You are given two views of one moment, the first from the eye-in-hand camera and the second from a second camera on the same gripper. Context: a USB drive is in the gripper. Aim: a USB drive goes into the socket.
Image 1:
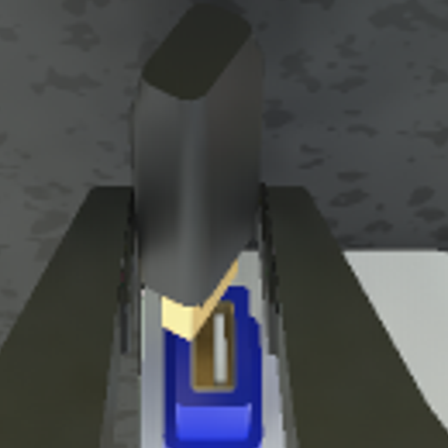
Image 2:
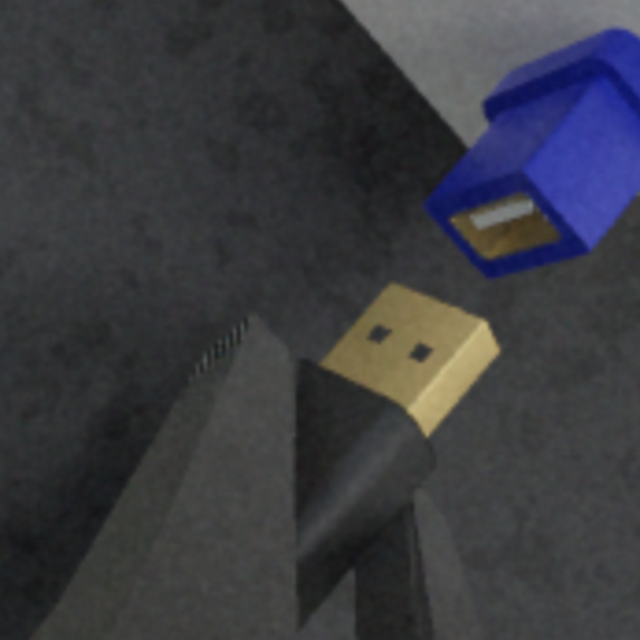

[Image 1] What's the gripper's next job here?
Swing the USB drive's rear end 5.1 deg to the near side, pivoting on its tip. Turn it 30.7 deg counterclockwise, as seen from its rear end. Move the USB drive 1.8 mm right and 2.3 mm to the near side. Then slide it straight in.
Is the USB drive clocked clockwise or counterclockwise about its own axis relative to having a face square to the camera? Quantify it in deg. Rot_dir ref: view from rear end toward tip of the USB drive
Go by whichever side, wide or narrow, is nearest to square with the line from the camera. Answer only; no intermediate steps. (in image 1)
Clockwise, 31.3 deg
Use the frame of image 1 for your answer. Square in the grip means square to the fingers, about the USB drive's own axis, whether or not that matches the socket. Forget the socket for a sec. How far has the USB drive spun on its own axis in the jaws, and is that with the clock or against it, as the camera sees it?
30.7 degrees with the clock
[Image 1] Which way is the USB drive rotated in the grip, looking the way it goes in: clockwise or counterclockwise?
clockwise
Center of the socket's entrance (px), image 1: (213, 345)
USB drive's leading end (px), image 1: (200, 299)
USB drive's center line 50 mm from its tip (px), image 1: (197, 51)
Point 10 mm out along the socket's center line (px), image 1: (214, 313)
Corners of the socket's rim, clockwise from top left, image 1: (194, 302), (232, 302), (233, 388), (194, 388)
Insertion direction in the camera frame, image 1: [0.00, 0.47, 0.88]
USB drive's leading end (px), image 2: (445, 314)
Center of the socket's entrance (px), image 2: (503, 227)
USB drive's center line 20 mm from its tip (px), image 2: (309, 473)
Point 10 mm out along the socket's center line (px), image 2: (442, 302)
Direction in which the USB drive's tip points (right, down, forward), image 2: [0.62, -0.73, 0.28]
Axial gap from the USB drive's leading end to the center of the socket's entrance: 9.3 mm
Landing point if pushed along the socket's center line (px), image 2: (502, 245)
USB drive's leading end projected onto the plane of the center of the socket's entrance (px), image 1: (200, 329)
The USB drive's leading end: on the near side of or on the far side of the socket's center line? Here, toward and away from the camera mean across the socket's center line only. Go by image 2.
Far side
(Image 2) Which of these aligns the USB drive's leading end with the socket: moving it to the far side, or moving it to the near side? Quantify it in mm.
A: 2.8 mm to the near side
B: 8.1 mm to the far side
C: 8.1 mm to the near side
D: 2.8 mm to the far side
A
